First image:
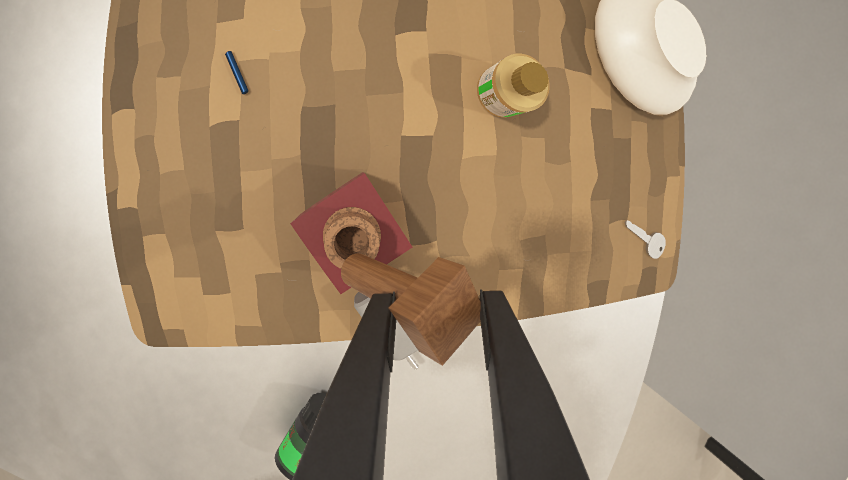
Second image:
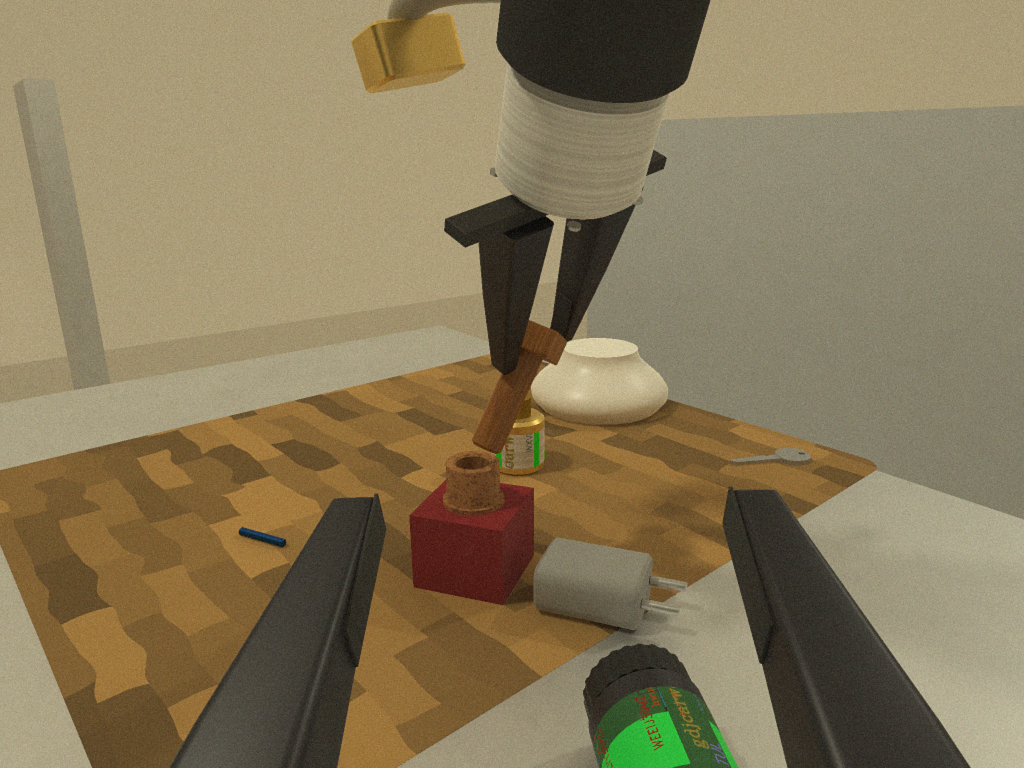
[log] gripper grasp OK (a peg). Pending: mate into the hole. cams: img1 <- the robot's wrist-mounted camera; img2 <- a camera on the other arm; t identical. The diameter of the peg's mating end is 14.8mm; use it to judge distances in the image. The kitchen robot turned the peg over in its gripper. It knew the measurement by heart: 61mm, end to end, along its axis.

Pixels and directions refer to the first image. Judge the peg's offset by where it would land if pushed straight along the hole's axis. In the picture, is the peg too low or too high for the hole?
It's too low in the picture.
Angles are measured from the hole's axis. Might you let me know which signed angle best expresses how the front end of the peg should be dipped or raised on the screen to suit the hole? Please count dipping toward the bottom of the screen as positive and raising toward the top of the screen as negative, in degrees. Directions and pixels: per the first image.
+2°
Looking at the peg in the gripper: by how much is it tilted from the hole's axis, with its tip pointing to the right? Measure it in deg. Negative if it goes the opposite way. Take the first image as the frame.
-30
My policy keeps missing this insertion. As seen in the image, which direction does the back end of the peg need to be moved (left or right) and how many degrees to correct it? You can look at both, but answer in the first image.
Left, 30 degrees
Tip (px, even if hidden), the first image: (354, 269)
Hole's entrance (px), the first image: (351, 244)
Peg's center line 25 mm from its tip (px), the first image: (387, 286)
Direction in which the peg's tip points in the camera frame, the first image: [-0.64, -0.19, 0.74]
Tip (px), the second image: (485, 448)
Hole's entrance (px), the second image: (472, 461)
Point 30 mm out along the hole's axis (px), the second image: (470, 400)
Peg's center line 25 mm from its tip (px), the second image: (507, 398)
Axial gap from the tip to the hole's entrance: 9.1 mm
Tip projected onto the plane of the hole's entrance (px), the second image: (485, 467)
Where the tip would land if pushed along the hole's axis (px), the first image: (354, 263)
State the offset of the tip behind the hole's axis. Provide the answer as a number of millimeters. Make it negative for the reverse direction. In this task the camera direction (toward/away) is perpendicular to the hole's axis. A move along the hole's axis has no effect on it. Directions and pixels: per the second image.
-7.0
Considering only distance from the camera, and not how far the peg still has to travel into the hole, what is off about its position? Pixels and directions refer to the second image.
It is too close to the camera
